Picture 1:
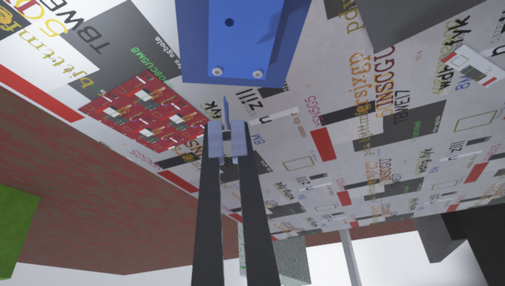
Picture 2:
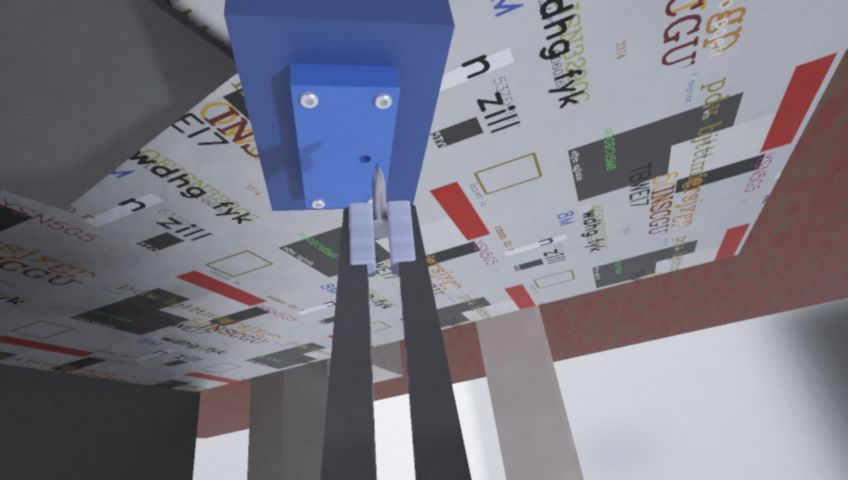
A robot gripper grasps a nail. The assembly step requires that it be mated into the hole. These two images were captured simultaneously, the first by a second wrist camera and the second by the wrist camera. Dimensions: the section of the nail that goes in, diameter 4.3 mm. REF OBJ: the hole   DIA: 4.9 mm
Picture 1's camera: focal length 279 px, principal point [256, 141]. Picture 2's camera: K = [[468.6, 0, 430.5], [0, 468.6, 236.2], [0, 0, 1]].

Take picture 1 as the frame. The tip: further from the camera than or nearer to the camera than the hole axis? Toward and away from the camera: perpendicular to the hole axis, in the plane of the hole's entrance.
further

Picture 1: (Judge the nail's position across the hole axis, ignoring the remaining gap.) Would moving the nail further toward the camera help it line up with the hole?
Yes

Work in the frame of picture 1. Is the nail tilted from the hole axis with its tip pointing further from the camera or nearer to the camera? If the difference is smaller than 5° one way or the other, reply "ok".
ok

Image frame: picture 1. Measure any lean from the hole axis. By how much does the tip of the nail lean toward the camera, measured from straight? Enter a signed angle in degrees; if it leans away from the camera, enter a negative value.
2°

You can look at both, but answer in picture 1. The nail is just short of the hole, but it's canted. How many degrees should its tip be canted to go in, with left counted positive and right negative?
-2°

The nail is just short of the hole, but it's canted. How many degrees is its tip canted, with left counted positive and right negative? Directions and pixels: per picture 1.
+2°
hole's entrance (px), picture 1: [229, 22]
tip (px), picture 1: [224, 96]
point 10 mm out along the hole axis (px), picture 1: [229, 35]
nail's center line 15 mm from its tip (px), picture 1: [225, 118]
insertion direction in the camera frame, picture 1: [-0.07, -0.84, 0.54]
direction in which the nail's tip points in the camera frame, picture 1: [-0.11, -0.86, 0.50]
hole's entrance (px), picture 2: [364, 159]
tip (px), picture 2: [377, 163]
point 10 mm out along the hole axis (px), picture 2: [366, 179]
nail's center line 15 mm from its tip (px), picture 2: [379, 200]
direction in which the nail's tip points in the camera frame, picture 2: [-0.11, -0.86, 0.50]
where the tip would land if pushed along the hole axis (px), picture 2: [371, 108]
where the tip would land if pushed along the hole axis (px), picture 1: [224, 65]
